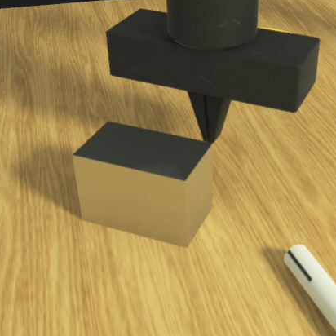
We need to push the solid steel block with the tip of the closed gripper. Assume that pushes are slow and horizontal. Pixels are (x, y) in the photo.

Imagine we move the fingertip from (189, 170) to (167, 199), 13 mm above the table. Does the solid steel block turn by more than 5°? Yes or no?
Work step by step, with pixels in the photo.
In the photo, it goes mostly down.
The center of mass is at (146, 182). Projected to the push's height, it's at (147, 198).
The push's line passes right of the center of mass.
Pushing down, right of the center of mass, turns it clockwise.
Answer: Yes
